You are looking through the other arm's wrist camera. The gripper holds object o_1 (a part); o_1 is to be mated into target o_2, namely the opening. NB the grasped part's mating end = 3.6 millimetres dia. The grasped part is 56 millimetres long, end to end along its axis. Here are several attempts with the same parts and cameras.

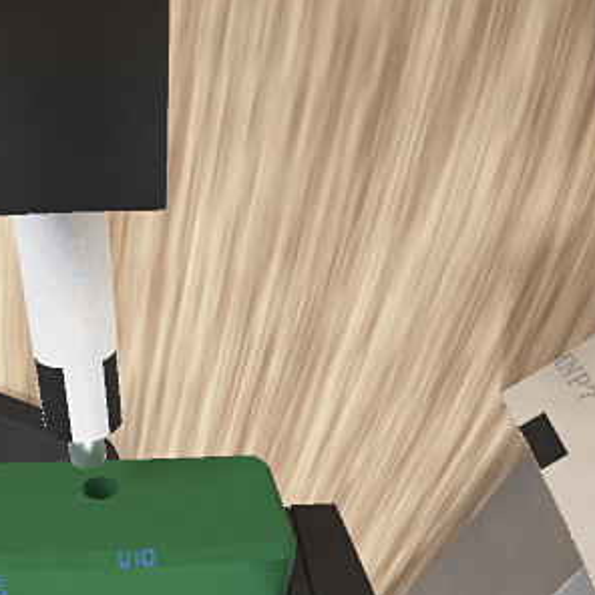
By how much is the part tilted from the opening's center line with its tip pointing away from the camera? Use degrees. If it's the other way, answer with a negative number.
1.1
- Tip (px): (88, 458)
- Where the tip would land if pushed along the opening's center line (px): (90, 491)

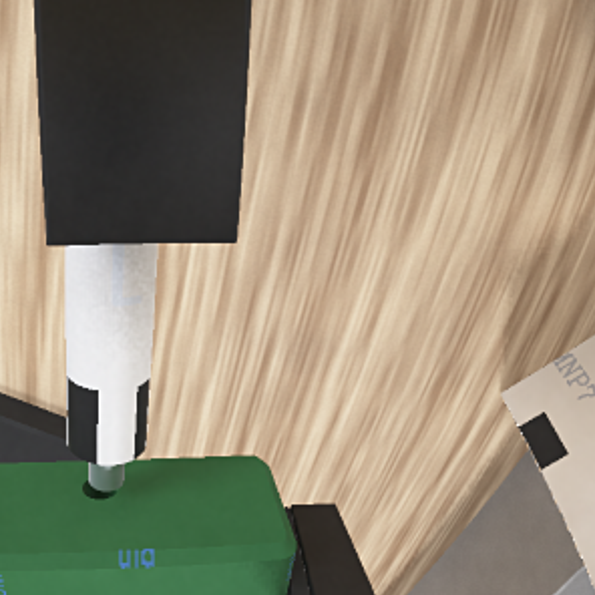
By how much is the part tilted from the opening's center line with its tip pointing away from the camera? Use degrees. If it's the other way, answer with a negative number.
-0.1
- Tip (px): (106, 480)
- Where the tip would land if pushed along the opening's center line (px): (107, 498)

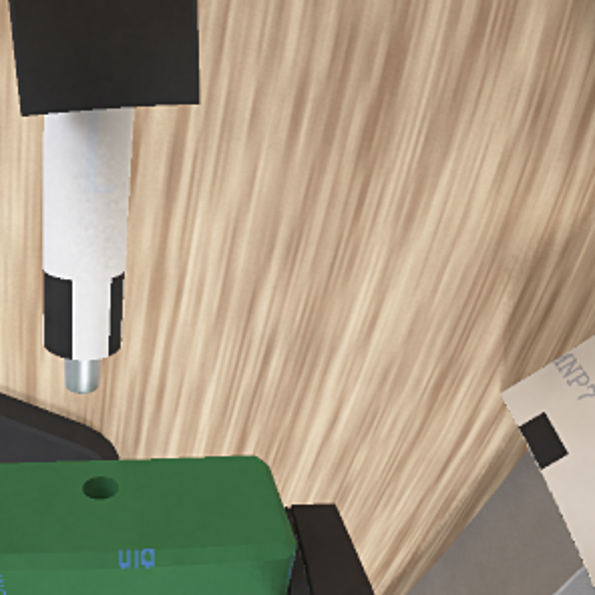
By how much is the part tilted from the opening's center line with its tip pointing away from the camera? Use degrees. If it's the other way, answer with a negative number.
0.0
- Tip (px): (82, 385)
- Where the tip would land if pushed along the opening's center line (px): (86, 467)

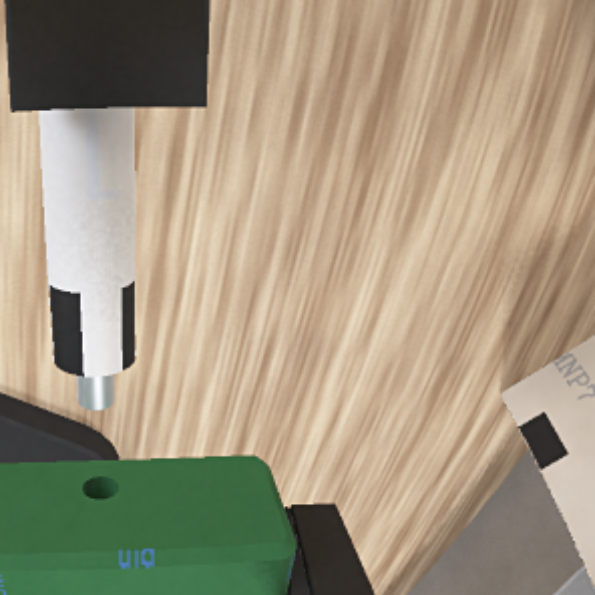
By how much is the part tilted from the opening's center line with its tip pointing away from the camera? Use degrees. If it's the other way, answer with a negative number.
0.0
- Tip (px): (96, 401)
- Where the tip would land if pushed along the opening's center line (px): (100, 487)
